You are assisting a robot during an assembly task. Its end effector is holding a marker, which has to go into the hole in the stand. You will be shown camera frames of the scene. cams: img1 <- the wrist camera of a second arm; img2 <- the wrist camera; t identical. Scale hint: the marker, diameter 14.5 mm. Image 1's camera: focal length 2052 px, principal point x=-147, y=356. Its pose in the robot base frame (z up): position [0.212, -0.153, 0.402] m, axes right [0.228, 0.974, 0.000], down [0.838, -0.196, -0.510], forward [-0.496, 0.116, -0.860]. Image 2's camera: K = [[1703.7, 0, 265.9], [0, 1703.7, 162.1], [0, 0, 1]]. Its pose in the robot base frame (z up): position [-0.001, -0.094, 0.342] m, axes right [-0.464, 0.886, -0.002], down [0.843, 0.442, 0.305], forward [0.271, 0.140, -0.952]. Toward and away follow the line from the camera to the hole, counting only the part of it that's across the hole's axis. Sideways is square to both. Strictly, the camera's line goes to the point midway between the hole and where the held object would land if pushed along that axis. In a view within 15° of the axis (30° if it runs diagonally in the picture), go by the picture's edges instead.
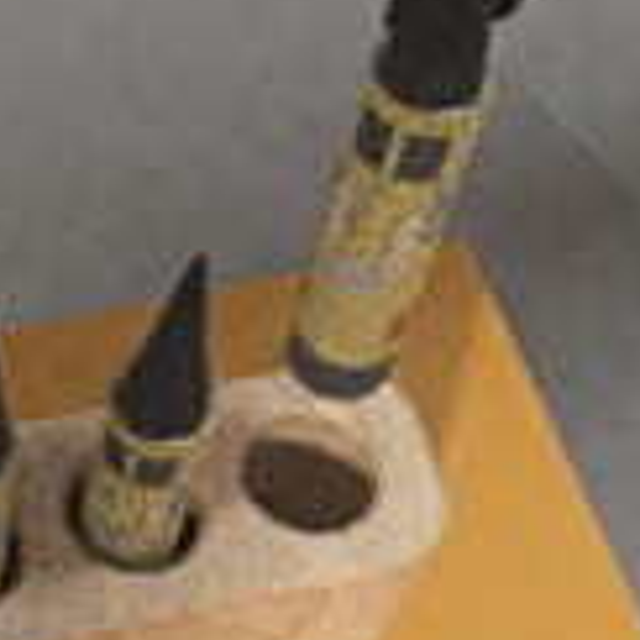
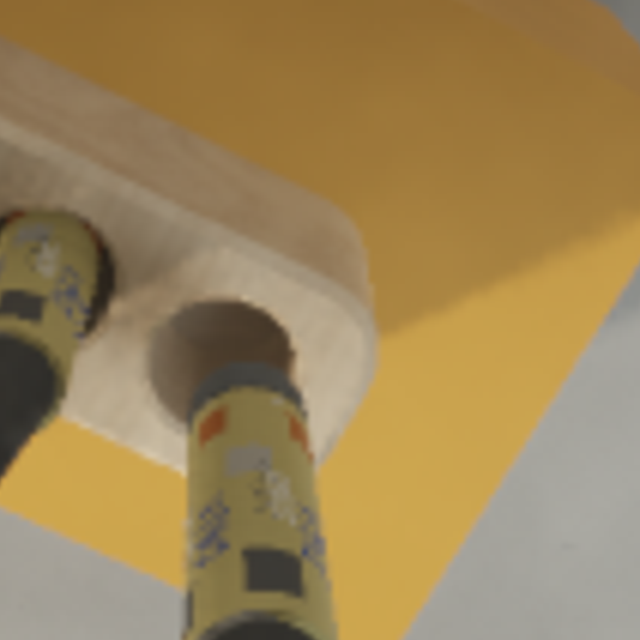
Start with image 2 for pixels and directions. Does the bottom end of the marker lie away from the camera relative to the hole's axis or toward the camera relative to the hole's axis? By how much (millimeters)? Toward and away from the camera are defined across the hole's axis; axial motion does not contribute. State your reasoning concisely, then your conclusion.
Image 2: leading end at x=247, y=413, hole at x=221, y=370
Image 1: leading end at x=336, y=362, hole at x=310, y=469
Let g be the gap along the axis, d the offset away from image 2's camera, and s the offset to the right in image 2
s ≈ 3.6 mm
In image 2 it looks 5.0 mm out along the axis: 0.42 g + 0.91 d - 0.02 s = 5.0
In image 1 it looks 15.4 mm out along the axis: 0.5 g - 0.38 d + 0.78 s = 15.4
Solving: g = 21.8 mm, d = -4.5 mm
So: 4.5 mm toward
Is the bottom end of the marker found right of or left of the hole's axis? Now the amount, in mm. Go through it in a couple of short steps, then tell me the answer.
Leading end at x=247, y=413, hole at x=221, y=370
Gap along the axis ≈ 21.8 mm
Pushed straight in, it lands at x=249, y=341
Its miss has a component of 26.3 px right
Scale that way ≈ 7.36 px/mm
Offset = 26.3 / 7.36 = 3.6 mm
So: 3.6 mm right
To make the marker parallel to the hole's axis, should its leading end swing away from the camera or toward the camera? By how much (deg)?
3° toward
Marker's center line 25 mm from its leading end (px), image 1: x=371, y=255
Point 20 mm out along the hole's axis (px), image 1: x=337, y=403
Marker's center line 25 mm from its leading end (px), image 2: x=252, y=503
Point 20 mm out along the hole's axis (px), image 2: x=217, y=438
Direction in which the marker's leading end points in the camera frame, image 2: [-0.03, -0.25, 0.97]
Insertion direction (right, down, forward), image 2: [0.00, -0.30, 0.95]
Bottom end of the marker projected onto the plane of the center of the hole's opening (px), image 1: x=307, y=435
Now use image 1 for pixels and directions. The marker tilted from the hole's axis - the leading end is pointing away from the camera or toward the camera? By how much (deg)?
3° toward
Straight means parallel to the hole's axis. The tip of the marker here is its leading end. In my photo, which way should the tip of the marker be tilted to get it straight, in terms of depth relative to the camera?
Away from the camera
